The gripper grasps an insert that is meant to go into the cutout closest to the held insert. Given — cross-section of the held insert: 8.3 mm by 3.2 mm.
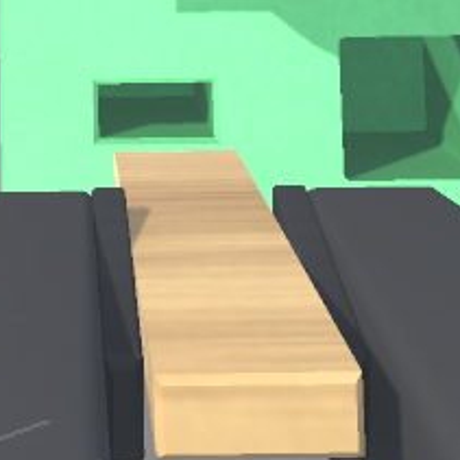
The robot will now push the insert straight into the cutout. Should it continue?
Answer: Yes. It's lined up and straight, so slide it straight in.

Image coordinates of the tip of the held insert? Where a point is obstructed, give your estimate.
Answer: [175, 174]

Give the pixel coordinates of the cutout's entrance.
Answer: [156, 111]

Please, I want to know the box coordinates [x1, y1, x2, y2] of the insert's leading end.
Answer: [114, 149, 237, 199]

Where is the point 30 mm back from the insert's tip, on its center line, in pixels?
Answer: [236, 351]

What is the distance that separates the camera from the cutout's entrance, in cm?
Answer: 11.1 cm

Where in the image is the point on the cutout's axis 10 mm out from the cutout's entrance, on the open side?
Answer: [166, 140]

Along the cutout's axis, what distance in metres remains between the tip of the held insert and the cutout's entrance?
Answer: Hard to tell from nearly end-on: about 0.016 to 0.028 m. A side view would settle it.

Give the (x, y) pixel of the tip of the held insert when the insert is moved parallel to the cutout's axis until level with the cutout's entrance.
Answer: [156, 116]
